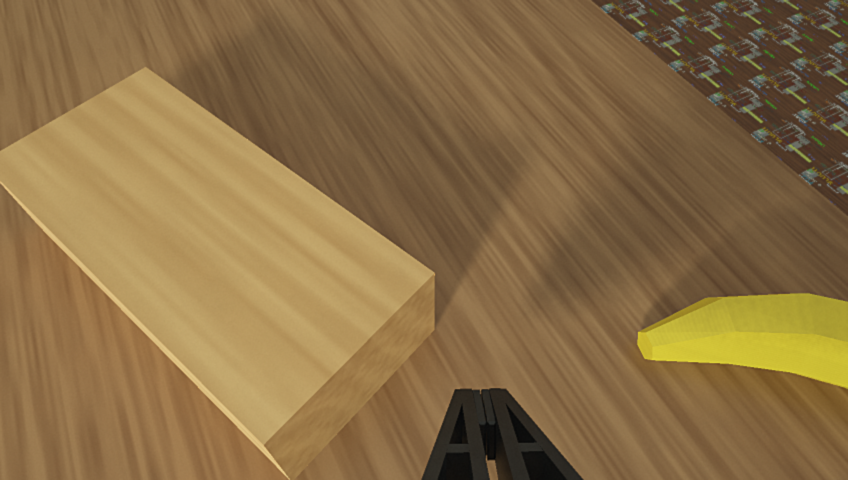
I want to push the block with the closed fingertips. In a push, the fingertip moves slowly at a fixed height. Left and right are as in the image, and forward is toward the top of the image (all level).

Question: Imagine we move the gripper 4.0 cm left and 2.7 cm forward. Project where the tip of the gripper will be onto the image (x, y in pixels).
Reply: [323, 308]

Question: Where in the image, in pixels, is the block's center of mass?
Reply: [208, 246]

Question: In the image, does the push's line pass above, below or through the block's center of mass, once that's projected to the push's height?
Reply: Through it

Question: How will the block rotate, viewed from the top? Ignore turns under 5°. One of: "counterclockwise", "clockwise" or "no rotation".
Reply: no rotation
